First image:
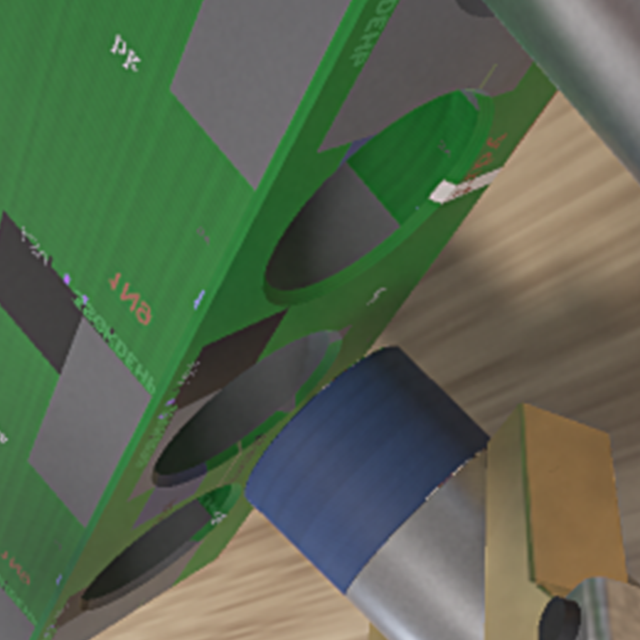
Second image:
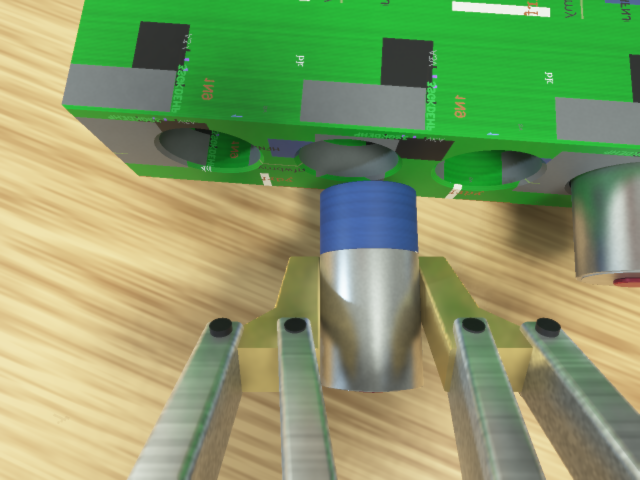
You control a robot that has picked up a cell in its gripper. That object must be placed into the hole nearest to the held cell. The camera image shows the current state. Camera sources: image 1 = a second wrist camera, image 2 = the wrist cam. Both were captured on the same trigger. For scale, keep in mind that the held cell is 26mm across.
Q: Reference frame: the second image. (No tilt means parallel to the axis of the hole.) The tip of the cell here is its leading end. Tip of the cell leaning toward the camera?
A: Yes

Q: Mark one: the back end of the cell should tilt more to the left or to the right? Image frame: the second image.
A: left

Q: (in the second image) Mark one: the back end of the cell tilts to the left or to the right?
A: right

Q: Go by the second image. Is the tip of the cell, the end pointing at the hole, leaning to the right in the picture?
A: No

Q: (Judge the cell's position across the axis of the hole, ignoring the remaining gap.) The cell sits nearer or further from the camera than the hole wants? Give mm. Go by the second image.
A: Further, 3.1 mm.

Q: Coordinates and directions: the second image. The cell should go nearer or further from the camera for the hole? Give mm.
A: Nearer, 3.1 mm.

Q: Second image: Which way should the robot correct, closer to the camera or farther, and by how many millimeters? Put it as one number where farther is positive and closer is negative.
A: -3.1 mm

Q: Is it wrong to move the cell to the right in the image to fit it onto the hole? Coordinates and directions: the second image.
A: Yes

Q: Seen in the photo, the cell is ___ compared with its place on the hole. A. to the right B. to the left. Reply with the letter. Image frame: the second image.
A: A

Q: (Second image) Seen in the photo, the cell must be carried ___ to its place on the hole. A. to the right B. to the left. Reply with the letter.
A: B
